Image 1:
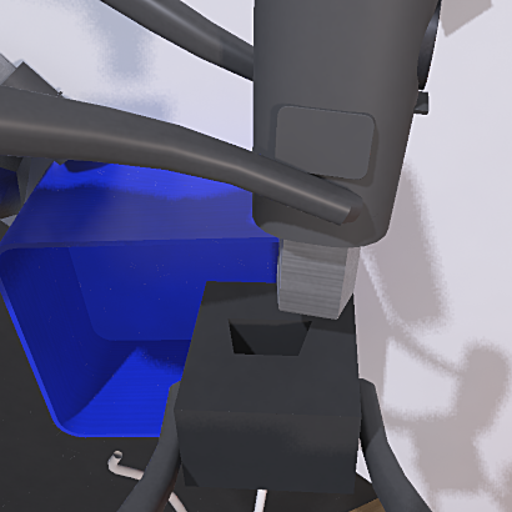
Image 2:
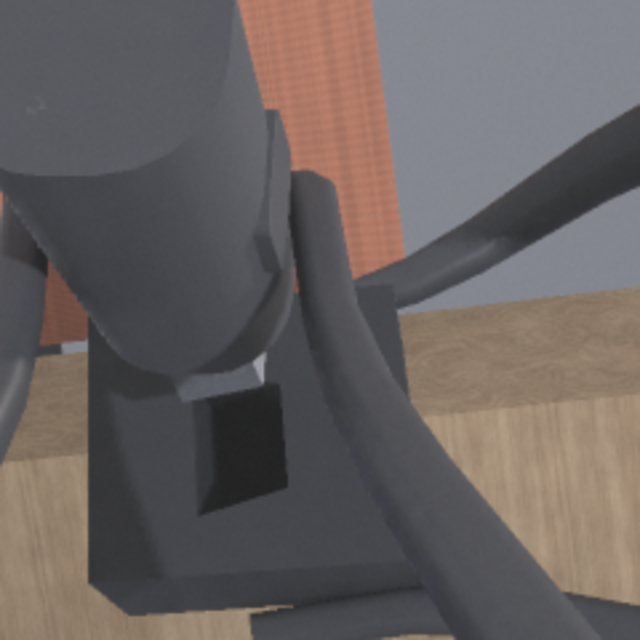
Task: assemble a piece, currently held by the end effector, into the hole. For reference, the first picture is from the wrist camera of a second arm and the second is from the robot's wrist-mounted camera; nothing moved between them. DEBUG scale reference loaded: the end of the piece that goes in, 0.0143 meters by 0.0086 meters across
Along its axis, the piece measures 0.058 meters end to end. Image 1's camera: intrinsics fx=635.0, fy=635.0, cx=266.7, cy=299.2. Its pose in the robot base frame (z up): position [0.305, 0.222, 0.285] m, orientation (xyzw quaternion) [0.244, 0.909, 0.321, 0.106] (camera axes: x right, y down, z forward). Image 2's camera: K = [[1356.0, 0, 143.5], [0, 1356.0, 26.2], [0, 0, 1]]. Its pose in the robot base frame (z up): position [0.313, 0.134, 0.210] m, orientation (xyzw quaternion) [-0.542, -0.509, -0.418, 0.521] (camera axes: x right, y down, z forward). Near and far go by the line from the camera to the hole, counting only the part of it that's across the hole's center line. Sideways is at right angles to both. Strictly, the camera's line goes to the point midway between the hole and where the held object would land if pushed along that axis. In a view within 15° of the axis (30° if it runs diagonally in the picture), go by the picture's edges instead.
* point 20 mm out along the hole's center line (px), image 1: (265, 246)
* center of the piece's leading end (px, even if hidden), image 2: (228, 342)
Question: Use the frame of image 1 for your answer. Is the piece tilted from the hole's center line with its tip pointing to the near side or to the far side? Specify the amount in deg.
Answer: 1 deg to the near side
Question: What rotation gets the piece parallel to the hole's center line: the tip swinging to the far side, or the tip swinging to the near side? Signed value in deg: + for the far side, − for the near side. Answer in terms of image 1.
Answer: +1
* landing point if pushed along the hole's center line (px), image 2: (241, 369)
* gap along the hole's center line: 9.1 mm
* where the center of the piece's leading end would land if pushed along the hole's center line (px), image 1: (310, 340)
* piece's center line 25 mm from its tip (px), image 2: (180, 237)
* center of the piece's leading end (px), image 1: (311, 301)
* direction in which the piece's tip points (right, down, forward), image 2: [0.23, 0.59, 0.77]
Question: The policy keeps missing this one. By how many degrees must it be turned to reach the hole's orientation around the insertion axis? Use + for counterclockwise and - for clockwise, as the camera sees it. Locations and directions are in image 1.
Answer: 7°
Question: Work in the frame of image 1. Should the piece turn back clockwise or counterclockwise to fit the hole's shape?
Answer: counterclockwise
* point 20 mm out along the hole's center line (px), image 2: (207, 381)
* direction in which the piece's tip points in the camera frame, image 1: [-0.05, 0.81, 0.59]
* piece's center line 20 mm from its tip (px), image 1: (322, 200)
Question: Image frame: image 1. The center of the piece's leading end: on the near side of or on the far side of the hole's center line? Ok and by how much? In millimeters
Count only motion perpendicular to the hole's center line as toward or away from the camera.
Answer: 1.1 mm to the near side
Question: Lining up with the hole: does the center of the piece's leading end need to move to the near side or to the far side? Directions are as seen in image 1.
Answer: far side
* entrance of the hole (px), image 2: (238, 438)
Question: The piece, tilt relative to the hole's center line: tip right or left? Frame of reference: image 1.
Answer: left
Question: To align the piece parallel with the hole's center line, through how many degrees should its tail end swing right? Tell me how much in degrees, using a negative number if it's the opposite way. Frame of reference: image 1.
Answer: -4
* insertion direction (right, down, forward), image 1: [0.02, 0.80, 0.60]
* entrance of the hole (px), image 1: (268, 336)
